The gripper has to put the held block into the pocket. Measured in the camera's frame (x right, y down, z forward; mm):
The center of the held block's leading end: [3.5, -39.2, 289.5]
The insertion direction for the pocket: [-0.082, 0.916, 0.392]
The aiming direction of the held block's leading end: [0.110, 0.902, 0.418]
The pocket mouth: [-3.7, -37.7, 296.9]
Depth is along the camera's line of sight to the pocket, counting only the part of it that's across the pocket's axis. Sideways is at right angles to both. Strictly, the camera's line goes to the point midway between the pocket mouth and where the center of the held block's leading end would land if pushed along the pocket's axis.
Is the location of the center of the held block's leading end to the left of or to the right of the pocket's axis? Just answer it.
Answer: right

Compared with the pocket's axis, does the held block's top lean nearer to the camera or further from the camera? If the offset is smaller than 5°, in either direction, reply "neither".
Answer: neither

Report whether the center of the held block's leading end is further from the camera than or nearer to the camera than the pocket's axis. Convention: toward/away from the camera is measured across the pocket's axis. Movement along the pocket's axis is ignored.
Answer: nearer

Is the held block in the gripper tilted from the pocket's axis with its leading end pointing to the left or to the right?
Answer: right
